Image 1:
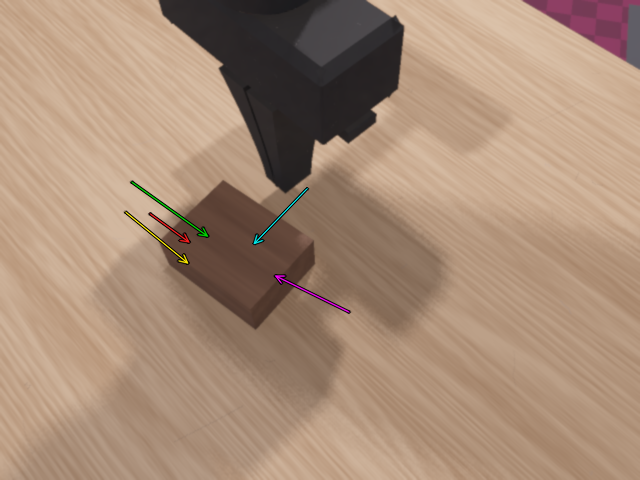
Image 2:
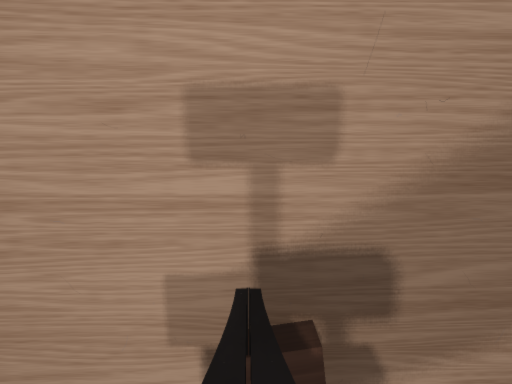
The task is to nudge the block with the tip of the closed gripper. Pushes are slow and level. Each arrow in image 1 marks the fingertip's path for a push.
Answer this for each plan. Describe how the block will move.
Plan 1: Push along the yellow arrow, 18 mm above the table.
It slides, and turns counterclockwise by about 20° (seen from above).
